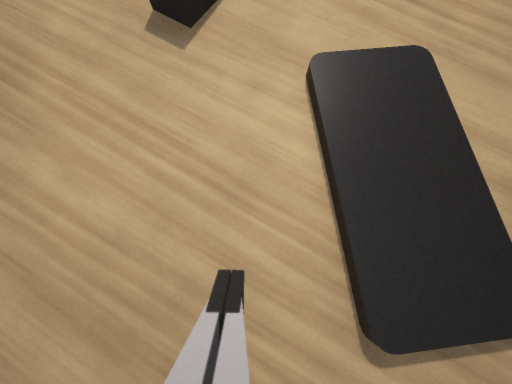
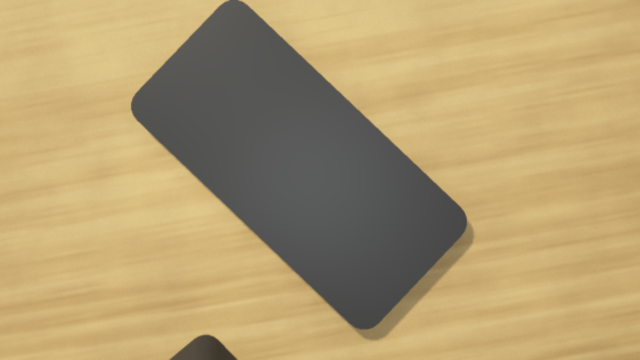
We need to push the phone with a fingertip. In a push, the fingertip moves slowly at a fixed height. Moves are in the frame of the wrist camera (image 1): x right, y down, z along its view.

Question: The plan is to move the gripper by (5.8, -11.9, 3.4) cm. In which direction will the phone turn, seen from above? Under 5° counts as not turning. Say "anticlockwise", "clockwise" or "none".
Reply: clockwise

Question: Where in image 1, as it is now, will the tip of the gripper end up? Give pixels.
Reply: (328, 77)
